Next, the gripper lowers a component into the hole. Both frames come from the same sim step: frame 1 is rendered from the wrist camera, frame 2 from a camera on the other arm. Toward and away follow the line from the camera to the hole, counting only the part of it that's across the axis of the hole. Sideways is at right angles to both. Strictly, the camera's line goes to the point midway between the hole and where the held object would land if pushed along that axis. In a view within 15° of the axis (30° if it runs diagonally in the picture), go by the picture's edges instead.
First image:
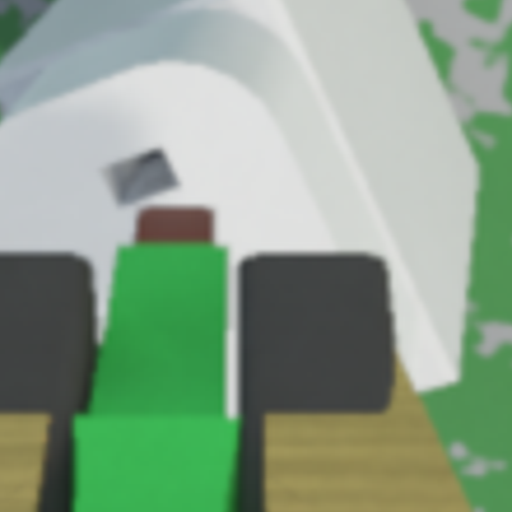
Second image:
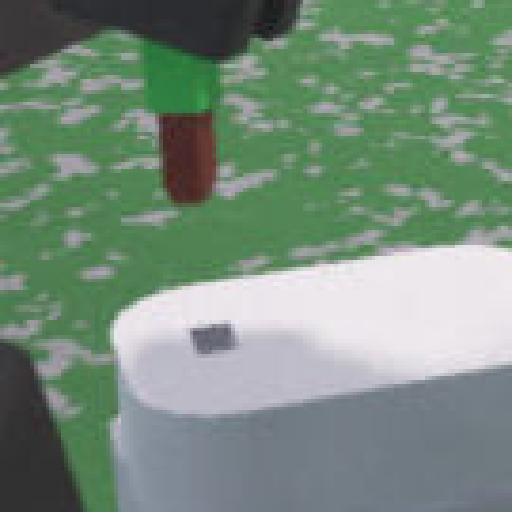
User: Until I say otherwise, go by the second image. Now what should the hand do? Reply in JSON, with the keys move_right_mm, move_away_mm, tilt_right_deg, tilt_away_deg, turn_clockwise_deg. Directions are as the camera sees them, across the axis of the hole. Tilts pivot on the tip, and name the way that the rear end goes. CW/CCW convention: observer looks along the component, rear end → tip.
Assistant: {"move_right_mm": 0.9, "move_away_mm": -7.1, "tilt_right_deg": -1, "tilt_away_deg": -11, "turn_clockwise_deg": -25}
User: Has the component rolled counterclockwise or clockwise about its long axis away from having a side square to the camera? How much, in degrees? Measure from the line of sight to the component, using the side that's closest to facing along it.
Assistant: Can't tell exactly from this view: somewhere between 27.0 deg clockwise and 2.0 deg counterclockwise. I'd look again from closer, or from another side.
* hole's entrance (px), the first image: (140, 177)
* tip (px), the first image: (178, 219)
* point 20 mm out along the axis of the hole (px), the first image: (75, 290)
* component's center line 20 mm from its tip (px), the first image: (167, 347)
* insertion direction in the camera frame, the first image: [0.19, -0.39, 0.90]
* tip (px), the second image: (192, 201)
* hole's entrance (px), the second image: (214, 338)
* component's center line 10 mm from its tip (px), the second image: (185, 106)
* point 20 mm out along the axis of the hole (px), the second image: (198, 157)
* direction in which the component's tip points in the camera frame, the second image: [0.03, 0.99, 0.16]
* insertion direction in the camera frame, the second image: [-0.01, 0.94, 0.35]
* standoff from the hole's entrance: 12.5 mm
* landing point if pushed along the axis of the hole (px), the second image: (202, 310)
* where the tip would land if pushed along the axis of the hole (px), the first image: (210, 153)
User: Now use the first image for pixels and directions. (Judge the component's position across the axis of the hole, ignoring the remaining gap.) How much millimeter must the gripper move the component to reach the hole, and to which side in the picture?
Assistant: 4.5 mm to the left
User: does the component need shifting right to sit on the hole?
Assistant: no
